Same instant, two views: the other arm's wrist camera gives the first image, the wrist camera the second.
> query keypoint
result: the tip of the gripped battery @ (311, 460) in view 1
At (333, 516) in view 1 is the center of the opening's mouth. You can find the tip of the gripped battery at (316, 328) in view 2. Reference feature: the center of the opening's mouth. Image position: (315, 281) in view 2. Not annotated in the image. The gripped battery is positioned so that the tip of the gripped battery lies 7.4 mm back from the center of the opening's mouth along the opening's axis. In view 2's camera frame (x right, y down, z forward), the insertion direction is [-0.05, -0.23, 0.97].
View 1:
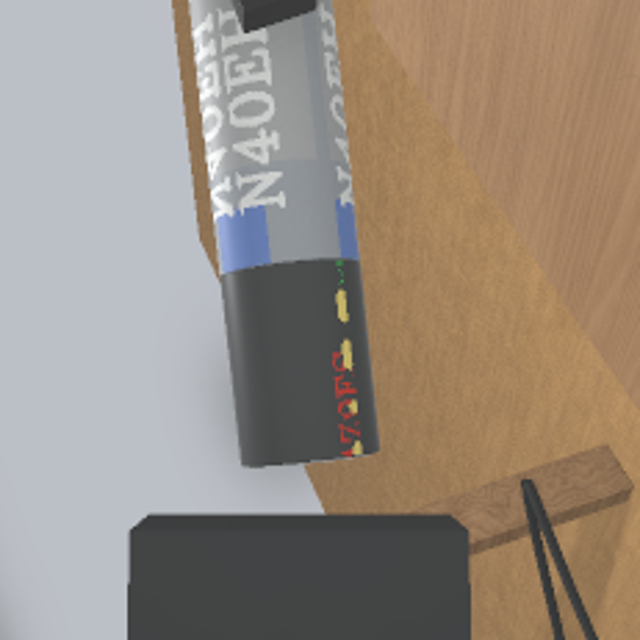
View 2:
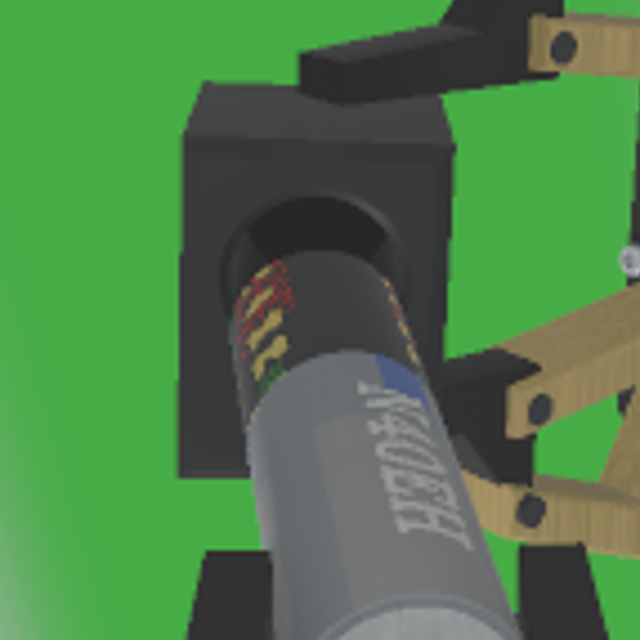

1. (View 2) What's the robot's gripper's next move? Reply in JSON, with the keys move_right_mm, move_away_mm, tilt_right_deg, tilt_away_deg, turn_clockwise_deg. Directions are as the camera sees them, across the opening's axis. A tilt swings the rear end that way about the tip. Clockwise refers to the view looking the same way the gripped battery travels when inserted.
{"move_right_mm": -0.3, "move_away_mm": -2.9, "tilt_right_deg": -7, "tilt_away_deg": -6, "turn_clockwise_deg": 0}
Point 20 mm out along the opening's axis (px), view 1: (333, 364)
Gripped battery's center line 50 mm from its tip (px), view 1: (268, 74)
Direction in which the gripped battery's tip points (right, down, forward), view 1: [0.11, 0.99, 0.04]
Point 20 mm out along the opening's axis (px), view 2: (313, 340)
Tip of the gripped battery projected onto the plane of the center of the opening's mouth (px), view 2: (317, 307)
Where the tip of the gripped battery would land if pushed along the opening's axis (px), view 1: (311, 516)

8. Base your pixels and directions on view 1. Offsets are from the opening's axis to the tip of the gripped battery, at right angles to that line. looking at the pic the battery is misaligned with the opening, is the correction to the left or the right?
to the right

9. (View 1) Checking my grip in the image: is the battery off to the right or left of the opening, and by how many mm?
Left, 3 mm
